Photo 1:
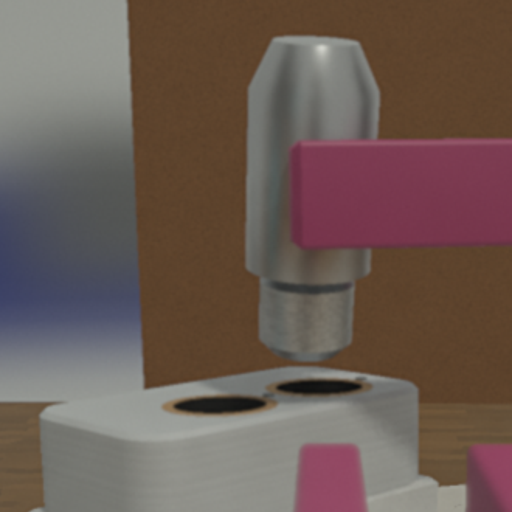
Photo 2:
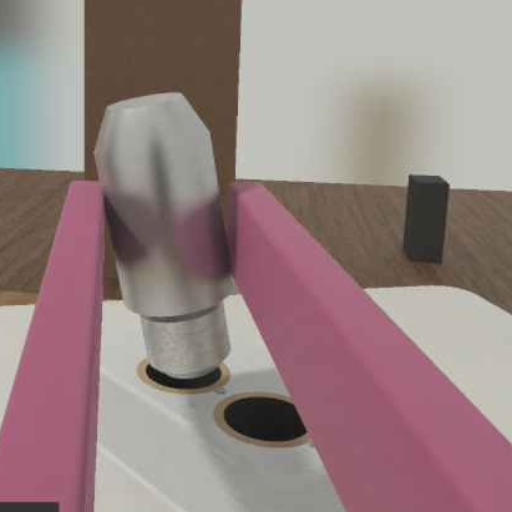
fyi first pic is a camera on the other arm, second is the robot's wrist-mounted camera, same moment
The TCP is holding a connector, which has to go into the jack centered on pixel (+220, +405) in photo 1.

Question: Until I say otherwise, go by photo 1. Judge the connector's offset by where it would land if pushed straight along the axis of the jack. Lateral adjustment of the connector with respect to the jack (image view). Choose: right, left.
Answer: Left

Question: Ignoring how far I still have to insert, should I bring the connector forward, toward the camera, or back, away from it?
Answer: I should bring it forward.

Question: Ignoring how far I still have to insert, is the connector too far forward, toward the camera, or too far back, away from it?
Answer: It's too far back.

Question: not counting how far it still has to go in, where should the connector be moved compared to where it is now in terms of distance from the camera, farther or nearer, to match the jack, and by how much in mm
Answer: nearer, 1.1 mm

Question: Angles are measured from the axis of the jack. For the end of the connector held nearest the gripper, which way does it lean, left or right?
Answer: right

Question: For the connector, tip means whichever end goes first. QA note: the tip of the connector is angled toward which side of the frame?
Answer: Left

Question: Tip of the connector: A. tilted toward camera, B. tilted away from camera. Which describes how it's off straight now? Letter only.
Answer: B

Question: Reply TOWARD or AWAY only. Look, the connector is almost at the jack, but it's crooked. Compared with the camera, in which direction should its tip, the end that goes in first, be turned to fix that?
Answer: TOWARD
